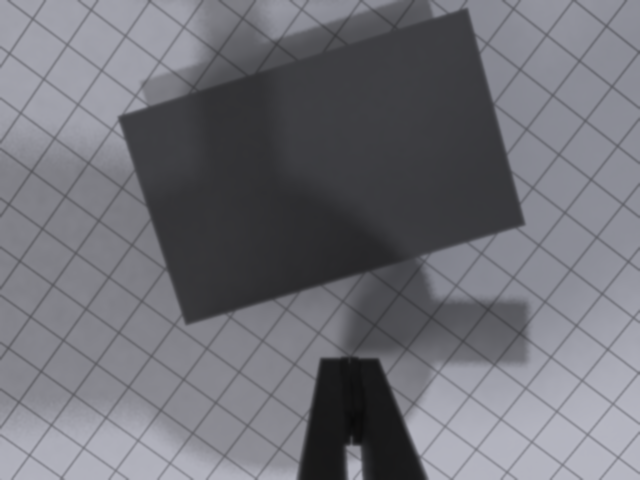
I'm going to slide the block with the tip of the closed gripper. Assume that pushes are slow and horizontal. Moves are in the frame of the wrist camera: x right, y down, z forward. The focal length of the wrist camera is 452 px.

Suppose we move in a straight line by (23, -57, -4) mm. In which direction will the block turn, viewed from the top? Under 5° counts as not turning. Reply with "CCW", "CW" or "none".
CCW
